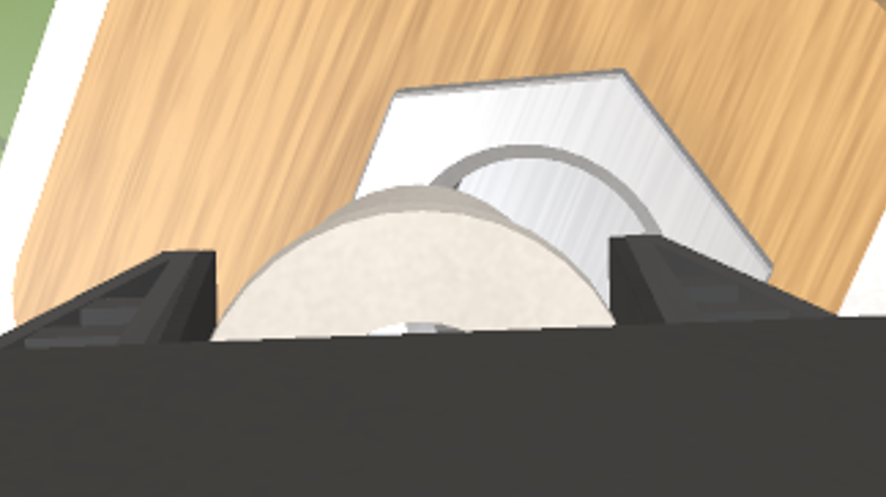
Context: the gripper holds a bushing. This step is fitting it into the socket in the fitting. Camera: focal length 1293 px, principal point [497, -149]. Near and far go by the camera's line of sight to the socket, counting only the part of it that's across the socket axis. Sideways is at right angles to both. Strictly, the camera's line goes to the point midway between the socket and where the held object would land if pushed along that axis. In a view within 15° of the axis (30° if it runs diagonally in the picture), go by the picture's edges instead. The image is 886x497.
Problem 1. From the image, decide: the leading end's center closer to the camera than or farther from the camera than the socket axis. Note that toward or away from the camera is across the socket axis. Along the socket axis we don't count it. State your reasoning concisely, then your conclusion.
Leading end at [415, 320], socket at [532, 286]
Gap along the axis ≈ 21.7 mm
Pushed straight in, it lands at [478, 233]
Its miss has a component of 13.3 px closer to the camera
Scale that way ≈ 9.2 px/mm
Offset = 13.3 / 9.2 = 1.4 mm
=> Closer

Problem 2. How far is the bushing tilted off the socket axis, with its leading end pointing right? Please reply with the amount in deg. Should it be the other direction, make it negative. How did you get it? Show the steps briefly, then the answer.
Leading end at [415, 320]
10 mm back along its center line: [416, 373]
If it were straight, that would be at [378, 373]
The difference has a component of 32.7 px right
At about 12.91 px/mm, that's 32.7 / 12.91 = 2.5 mm
Its back end leans asin(2.5 / 10) = 14° that way, so its leading end points left
=> -14

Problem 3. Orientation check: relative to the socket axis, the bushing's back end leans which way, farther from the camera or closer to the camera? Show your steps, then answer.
Leading end at [415, 320]
10 mm back along its center line: [416, 373]
If it were straight, that would be at [378, 373]
The difference has a component of 18.7 px closer to the camera
At about 11.7 px/mm, that's 18.7 / 11.7 = 1.6 mm
Its back end leans asin(1.6 / 10) = 9° that way, so its leading end points farther from the camera
=> Closer
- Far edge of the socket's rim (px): [471, 383]
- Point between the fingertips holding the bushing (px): [415, 341]
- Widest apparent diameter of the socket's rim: 255 px
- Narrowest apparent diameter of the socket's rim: 231 px
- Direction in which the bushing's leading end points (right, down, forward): [-0.07, -0.05, 1.00]
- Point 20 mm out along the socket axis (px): [485, 375]
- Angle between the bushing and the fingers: 0°
